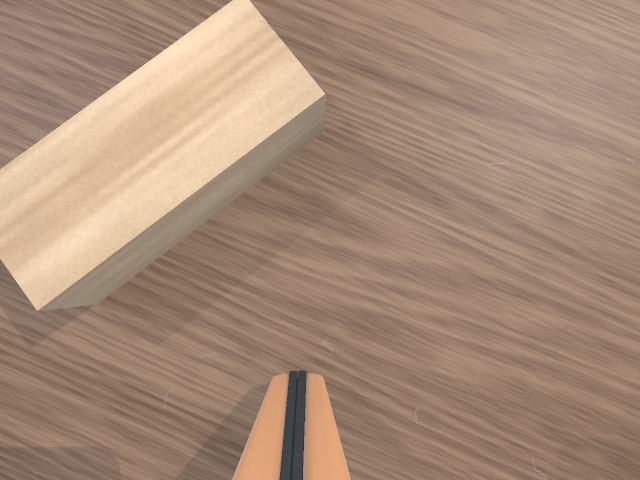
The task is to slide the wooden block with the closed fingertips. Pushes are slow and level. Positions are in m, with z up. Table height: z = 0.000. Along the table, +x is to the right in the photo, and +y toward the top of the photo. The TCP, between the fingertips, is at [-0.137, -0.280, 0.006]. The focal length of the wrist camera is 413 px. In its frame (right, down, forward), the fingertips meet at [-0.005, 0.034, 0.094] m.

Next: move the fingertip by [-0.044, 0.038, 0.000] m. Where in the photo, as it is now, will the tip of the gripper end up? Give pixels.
[115, 224]

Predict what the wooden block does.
It slides, and turns clockwise by about 25° (seen from above).
